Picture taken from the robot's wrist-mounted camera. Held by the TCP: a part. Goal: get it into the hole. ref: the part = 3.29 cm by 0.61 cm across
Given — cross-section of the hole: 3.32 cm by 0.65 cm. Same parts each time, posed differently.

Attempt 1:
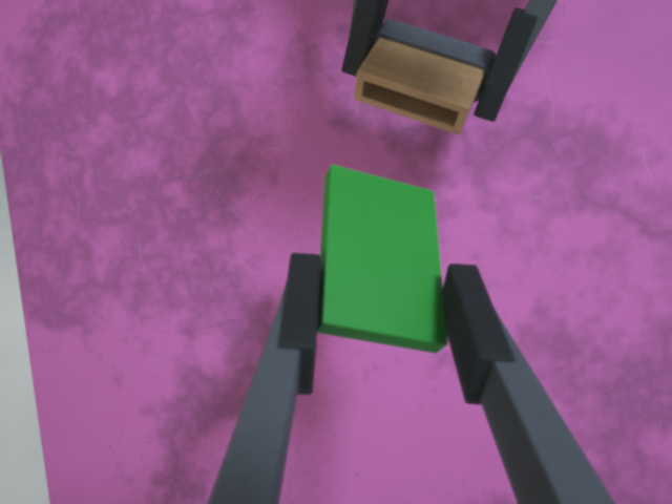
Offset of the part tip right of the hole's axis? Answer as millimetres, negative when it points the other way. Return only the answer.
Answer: 3
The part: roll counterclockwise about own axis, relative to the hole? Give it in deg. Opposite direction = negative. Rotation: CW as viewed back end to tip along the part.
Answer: -15
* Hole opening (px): (408, 103)
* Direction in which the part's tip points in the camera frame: [0.03, -0.84, 0.55]
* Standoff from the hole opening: 35 mm

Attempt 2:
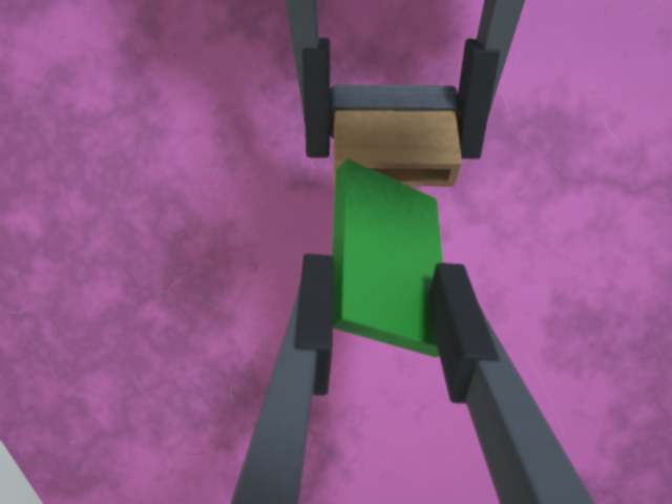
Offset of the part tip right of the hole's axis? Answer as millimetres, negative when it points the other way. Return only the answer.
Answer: -3
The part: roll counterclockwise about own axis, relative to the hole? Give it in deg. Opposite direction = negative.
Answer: -31
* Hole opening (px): (395, 175)
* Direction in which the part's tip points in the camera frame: [0.03, -0.84, 0.55]
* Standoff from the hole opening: 6 mm

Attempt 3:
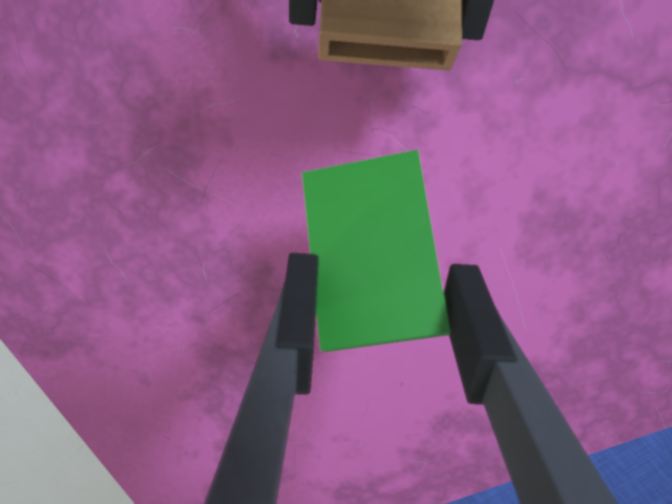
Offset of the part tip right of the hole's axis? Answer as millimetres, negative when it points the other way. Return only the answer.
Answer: -6
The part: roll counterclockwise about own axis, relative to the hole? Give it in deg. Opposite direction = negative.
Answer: 15
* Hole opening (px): (387, 52)
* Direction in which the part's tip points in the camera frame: [-0.11, -0.95, 0.29]
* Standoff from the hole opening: 30 mm

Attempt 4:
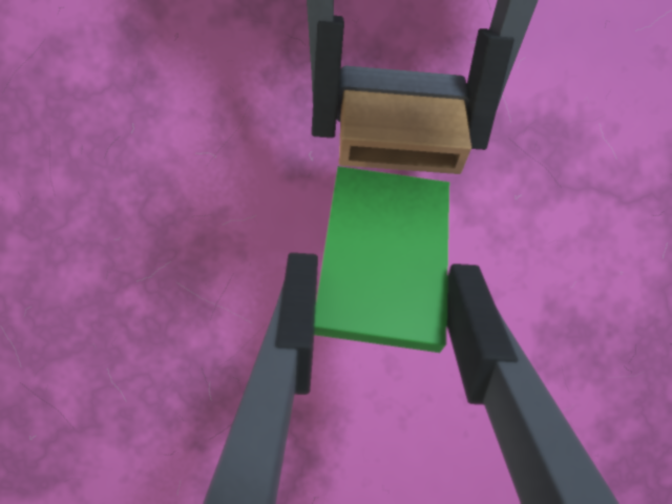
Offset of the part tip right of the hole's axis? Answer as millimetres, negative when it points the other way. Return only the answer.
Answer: -4
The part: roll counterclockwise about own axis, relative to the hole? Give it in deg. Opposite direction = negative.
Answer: 0
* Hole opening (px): (403, 157)
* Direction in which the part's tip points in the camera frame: [0.12, -0.86, 0.49]
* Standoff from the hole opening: 9 mm

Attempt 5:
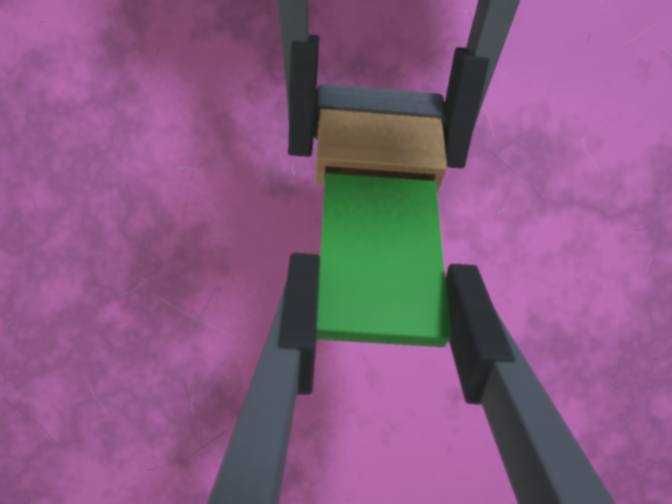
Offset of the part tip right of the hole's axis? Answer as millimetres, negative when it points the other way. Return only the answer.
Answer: 0
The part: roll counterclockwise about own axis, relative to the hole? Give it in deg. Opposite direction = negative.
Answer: 0
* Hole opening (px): (379, 177)
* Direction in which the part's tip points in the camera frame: [0.03, -0.84, 0.55]
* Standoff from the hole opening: 3 mm

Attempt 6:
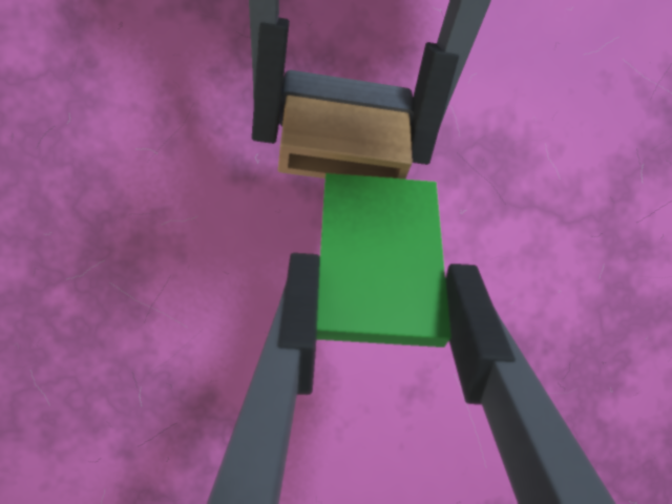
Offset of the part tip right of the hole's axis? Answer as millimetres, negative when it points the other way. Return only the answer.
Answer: 11
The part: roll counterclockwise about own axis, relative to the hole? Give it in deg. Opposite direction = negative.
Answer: 5
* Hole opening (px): (343, 168)
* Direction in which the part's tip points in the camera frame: [0.03, -0.84, 0.55]
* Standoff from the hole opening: 3 mm

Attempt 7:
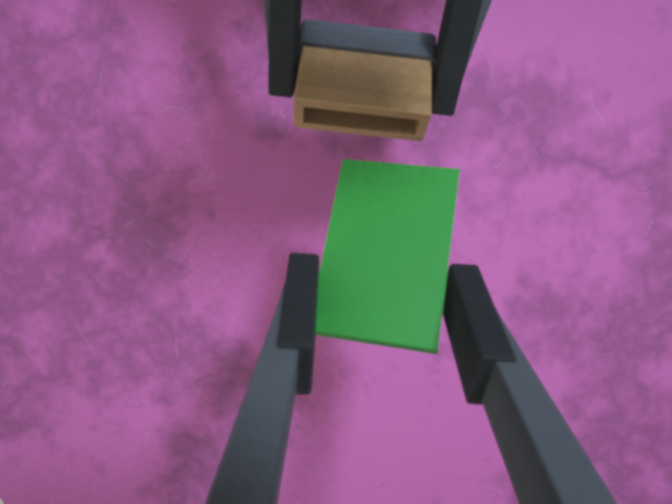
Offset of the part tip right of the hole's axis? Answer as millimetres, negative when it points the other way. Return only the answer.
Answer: 12
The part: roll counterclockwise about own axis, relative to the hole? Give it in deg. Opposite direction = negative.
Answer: 12
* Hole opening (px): (360, 121)
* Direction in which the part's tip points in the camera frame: [0.18, -0.93, 0.32]
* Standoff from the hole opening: 12 mm
